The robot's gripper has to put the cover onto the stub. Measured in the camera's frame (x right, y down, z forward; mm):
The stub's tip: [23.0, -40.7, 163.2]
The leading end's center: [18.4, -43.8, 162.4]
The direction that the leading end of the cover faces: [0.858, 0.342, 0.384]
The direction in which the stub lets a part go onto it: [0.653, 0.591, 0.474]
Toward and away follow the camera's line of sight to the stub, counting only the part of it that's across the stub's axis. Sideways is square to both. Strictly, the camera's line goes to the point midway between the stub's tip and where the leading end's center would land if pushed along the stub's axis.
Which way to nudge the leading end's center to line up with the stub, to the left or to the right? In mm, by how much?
Right, 1.3 mm
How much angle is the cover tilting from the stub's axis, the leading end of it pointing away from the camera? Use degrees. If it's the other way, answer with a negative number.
1.5
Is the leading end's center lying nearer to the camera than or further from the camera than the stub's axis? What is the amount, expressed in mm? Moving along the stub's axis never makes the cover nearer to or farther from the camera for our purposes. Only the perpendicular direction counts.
Further, 1.5 mm
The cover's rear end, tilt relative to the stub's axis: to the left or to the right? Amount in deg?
Left, 19.2°
